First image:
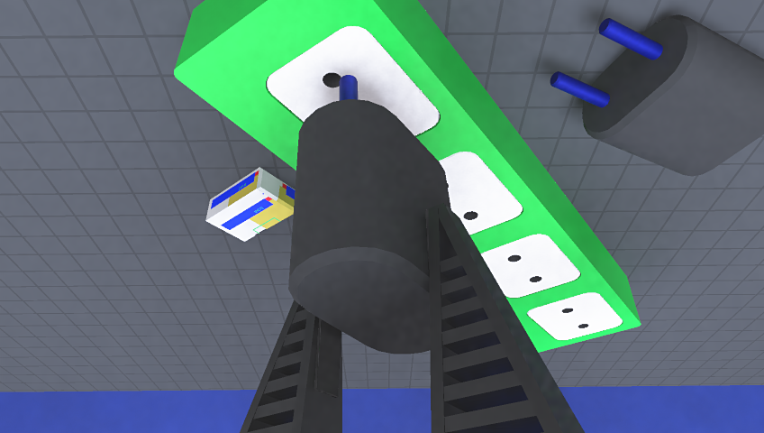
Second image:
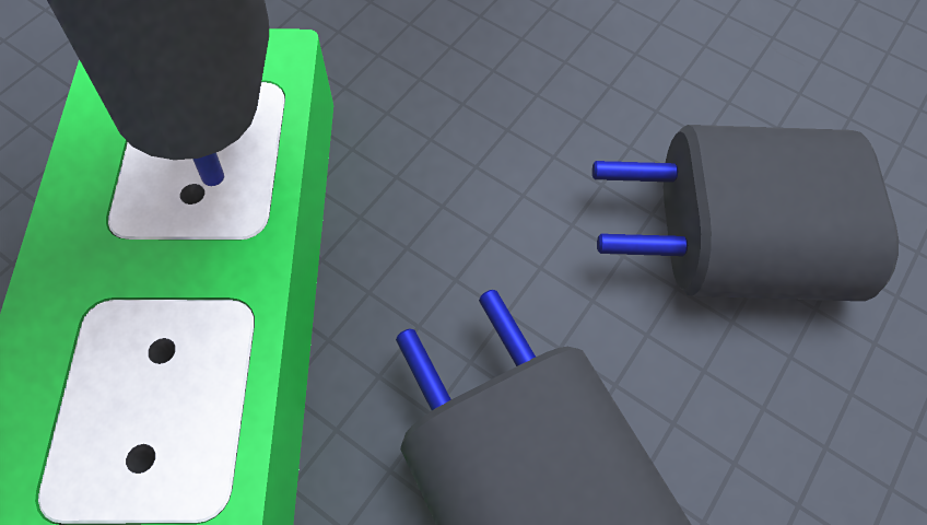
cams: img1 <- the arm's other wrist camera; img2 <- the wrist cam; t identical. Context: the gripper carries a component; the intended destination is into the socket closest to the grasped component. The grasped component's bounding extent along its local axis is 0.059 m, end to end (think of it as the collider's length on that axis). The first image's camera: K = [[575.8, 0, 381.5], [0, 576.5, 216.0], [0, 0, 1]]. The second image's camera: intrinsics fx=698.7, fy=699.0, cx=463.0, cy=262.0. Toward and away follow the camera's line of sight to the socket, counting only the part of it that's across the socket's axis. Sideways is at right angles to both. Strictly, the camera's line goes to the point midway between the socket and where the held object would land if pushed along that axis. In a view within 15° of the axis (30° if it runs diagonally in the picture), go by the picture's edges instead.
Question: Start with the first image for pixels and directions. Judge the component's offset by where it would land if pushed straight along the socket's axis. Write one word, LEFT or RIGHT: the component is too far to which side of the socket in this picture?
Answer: RIGHT
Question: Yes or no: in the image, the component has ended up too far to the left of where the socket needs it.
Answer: No
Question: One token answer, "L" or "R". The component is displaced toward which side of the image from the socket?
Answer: R
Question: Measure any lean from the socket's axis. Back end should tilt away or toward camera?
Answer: away
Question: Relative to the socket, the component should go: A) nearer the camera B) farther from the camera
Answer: B
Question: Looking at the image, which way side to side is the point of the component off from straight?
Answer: Left
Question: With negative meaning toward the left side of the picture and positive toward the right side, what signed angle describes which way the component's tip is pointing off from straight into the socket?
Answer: -2°
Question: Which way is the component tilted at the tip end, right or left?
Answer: Left
